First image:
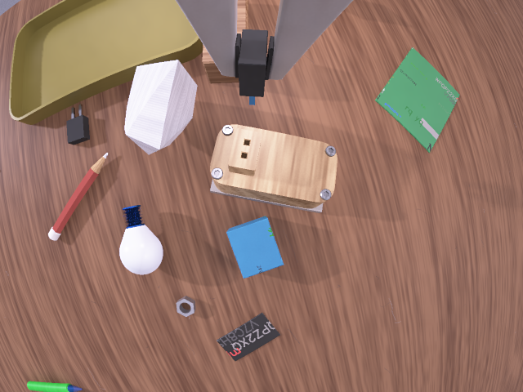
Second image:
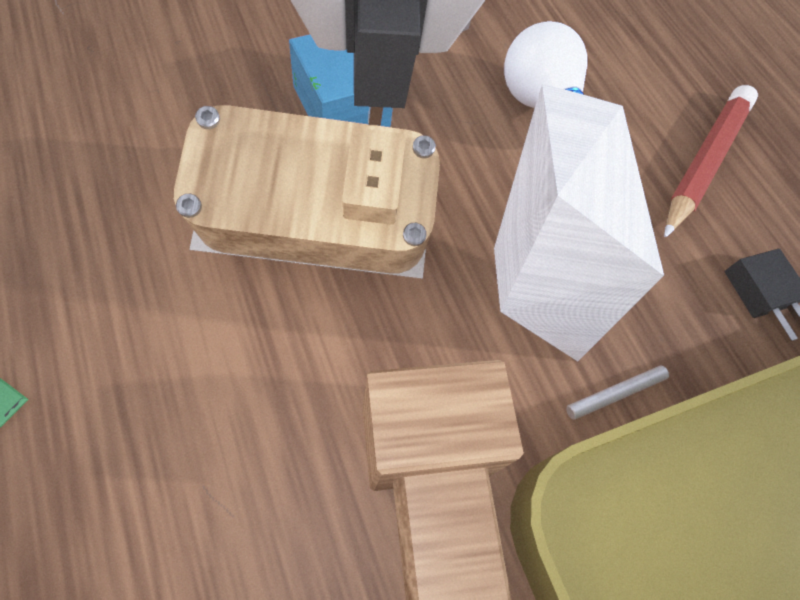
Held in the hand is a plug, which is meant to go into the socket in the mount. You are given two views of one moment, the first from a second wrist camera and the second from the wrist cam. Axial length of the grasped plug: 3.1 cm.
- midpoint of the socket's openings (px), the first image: (245, 148)
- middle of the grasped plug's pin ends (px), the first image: (252, 94)
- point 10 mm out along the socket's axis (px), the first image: (245, 141)
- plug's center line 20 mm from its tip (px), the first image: (253, 65)
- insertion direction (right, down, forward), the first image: [-0.07, 0.22, 0.97]
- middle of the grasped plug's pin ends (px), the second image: (374, 102)
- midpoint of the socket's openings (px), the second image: (374, 167)
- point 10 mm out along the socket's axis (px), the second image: (375, 150)
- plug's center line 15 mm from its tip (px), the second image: (380, 52)
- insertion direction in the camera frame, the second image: [-0.08, 0.23, 0.97]
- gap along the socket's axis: 44 mm
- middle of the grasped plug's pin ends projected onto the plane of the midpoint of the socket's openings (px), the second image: (369, 193)
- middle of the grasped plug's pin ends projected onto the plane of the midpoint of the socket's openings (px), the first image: (249, 136)
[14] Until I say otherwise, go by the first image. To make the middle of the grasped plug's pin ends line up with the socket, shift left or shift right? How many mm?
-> 2 mm left
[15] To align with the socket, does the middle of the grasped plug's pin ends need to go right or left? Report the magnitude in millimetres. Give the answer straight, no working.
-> 2 mm left
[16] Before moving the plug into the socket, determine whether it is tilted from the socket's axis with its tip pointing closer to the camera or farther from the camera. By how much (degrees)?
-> 0°
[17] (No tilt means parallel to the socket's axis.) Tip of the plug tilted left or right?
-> Right
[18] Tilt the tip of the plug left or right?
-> Left
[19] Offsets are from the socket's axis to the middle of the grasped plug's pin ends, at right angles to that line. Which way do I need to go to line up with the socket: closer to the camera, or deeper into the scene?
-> Closer to the camera.
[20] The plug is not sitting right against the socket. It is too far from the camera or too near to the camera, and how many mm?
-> Too far from the camera, by 8 mm.
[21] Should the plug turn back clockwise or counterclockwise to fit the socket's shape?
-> clockwise
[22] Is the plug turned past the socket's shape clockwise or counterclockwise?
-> counterclockwise
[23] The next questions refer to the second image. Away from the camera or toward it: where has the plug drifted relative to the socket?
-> Toward it
